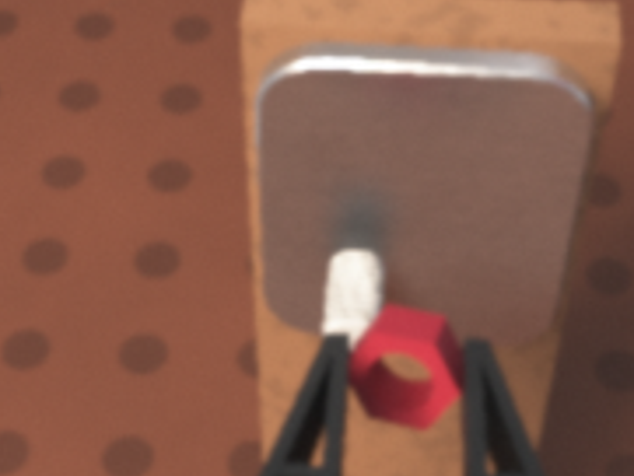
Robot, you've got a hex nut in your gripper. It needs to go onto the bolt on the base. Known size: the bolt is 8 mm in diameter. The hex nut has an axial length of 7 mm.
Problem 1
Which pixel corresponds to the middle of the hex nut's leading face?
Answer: (412, 351)
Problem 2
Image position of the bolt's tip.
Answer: (351, 338)
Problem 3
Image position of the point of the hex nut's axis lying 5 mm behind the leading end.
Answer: (403, 374)
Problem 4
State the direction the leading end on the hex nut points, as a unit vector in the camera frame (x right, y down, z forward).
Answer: [0.28, -0.43, 0.86]
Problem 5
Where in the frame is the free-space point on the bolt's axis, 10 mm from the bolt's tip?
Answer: (346, 400)
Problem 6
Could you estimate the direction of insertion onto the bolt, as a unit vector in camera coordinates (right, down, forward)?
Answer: [0.08, -0.74, 0.67]
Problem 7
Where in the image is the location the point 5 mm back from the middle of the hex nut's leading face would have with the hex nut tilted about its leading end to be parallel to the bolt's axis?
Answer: (411, 385)
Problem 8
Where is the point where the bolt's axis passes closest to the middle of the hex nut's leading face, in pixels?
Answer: (346, 409)
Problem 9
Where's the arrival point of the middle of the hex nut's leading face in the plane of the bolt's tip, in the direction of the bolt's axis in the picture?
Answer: (415, 279)
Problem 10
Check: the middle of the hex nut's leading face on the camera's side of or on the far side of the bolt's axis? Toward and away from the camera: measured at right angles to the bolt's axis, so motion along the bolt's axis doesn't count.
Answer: Camera's side
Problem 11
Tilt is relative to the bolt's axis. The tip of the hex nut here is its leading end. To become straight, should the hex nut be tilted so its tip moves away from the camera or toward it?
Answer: It should be tilted so its tip moves toward the camera.
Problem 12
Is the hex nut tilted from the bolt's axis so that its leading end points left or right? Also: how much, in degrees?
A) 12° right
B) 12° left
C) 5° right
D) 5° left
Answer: A
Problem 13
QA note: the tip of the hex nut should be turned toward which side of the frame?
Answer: Left
